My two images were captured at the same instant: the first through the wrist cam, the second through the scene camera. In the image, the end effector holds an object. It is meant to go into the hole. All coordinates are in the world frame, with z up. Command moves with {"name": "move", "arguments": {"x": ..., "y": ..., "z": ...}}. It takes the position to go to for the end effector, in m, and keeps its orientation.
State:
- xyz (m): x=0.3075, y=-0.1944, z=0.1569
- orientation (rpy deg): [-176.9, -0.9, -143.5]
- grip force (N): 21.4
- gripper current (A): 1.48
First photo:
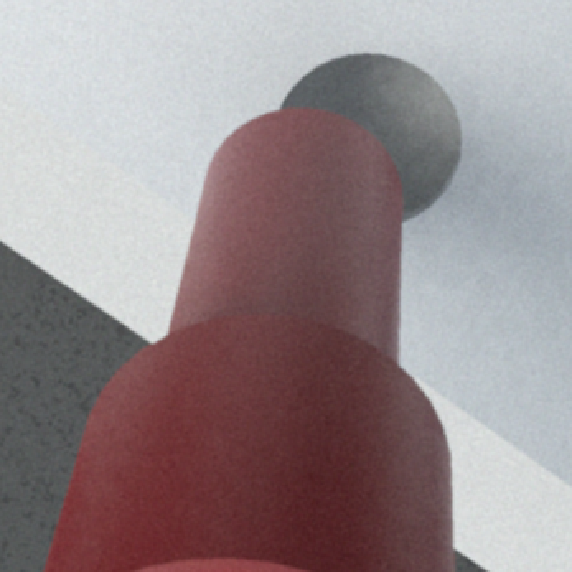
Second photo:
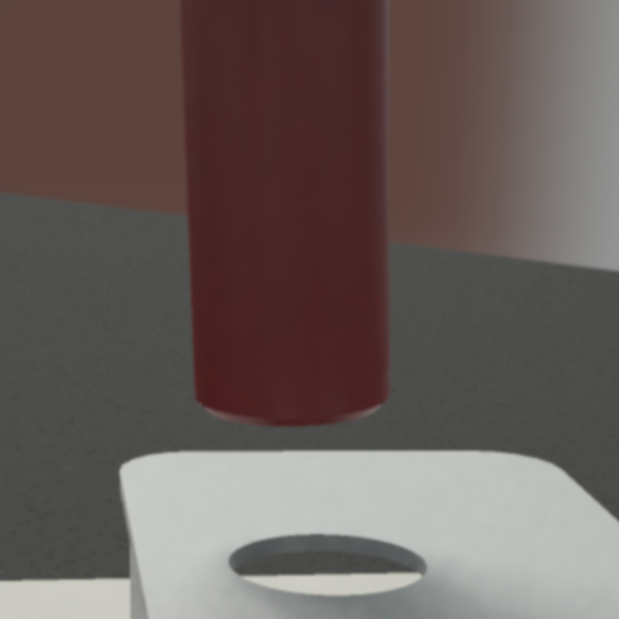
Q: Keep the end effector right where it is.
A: {"name": "move", "arguments": {"x": 0.3075, "y": -0.1944, "z": 0.1569}}
